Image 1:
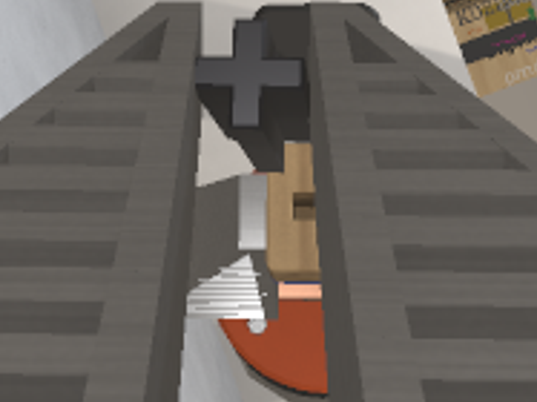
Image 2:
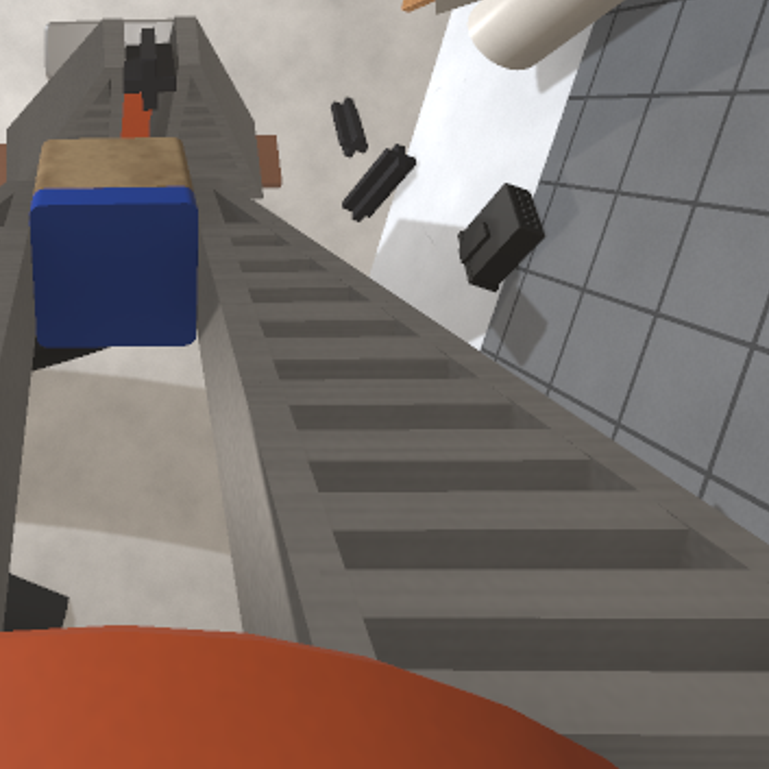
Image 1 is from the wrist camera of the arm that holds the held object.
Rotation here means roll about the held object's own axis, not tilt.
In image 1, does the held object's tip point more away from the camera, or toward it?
away
